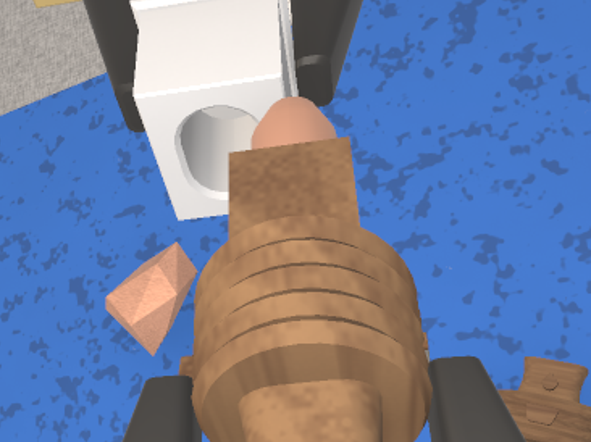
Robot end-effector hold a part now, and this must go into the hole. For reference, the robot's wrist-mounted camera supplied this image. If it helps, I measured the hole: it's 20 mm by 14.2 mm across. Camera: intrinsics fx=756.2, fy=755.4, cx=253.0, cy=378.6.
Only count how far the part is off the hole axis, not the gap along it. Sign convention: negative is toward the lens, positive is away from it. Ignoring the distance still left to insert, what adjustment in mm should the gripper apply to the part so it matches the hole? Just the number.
7
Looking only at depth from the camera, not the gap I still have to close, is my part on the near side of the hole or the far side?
It's on the near side.
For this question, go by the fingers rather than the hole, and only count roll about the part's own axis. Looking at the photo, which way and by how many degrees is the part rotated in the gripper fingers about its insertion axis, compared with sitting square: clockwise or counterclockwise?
counterclockwise, 3°
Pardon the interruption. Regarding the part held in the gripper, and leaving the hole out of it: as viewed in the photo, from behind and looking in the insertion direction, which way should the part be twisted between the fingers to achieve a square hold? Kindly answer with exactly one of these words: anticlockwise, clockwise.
clockwise
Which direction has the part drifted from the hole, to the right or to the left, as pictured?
It has drifted to the right.
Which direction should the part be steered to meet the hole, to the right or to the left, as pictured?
It should be steered to the left.
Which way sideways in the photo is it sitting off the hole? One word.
right
